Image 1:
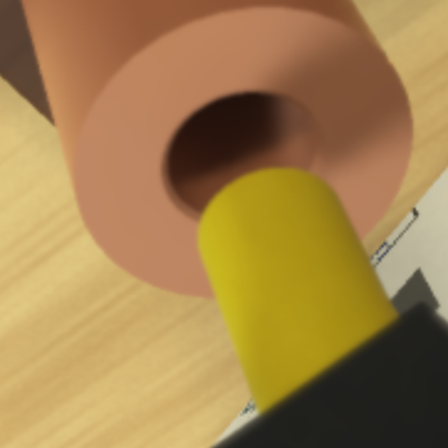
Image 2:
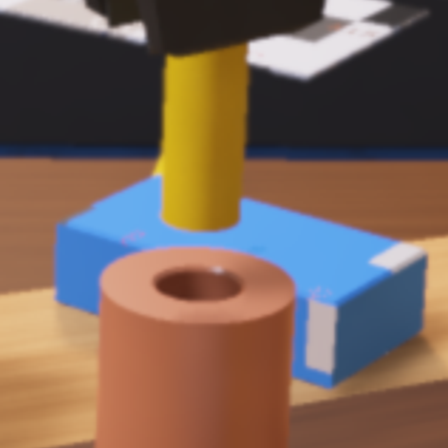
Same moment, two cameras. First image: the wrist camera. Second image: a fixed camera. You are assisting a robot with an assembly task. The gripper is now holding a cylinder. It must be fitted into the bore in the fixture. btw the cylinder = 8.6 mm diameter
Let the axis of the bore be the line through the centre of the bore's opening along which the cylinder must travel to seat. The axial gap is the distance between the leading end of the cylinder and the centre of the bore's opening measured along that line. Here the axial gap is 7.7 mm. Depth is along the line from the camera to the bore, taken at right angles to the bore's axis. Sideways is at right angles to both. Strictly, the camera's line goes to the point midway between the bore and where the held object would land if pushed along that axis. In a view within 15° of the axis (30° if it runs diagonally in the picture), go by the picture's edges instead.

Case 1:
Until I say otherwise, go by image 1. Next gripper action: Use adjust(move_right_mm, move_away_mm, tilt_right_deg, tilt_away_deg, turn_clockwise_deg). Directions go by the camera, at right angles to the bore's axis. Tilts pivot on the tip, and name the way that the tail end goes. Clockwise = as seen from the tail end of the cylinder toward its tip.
adjust(0.1, -0.1, 0, 0, 0)
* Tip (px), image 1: (270, 230)
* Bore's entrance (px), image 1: (242, 160)
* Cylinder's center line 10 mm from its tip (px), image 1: (314, 332)
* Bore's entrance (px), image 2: (198, 283)
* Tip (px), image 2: (200, 217)
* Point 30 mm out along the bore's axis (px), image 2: (210, 19)
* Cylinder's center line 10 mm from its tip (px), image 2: (204, 130)
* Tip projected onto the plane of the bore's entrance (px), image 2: (197, 283)
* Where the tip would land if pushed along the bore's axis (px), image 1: (241, 161)
